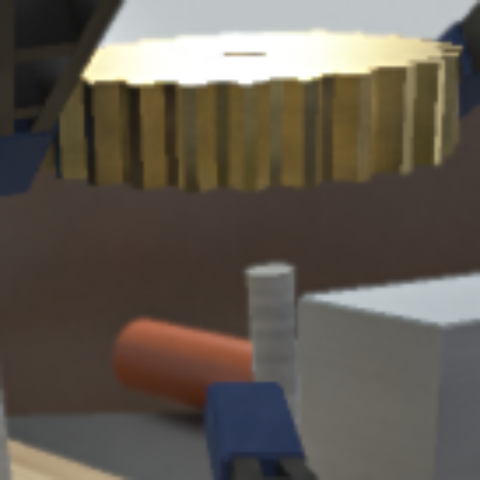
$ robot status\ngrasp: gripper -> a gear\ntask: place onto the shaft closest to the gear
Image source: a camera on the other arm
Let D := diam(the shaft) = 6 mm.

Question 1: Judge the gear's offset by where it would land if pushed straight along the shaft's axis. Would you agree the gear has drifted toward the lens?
Yes

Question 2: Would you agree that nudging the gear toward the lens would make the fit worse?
Yes

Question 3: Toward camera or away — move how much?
4 mm away from the camera.

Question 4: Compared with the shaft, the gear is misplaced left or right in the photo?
Left

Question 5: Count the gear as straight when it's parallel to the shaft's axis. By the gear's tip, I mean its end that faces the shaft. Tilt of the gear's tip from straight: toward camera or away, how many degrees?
Away, 3°

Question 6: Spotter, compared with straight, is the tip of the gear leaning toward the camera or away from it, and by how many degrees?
Away from the camera, 3°

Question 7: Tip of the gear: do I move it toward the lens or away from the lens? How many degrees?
Toward the lens, 3°

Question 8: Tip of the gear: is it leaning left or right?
Left.
